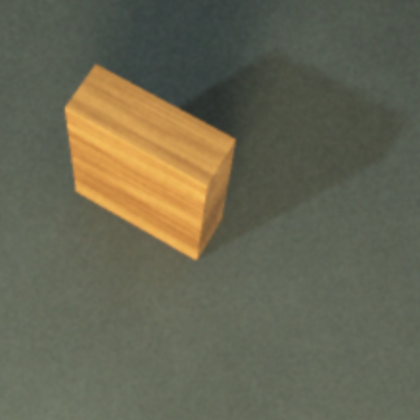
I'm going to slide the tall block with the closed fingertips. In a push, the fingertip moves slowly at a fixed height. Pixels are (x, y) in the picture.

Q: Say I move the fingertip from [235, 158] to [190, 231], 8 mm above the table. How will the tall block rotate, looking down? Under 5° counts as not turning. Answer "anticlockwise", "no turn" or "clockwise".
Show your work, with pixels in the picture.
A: In the picture, it goes mostly down.
The center of mass is at [149, 167]. Projected to the push's height, it's at [148, 197].
The push's line passes right of the center of mass.
Pushing down, right of the center of mass, turns it clockwise.
Answer: clockwise
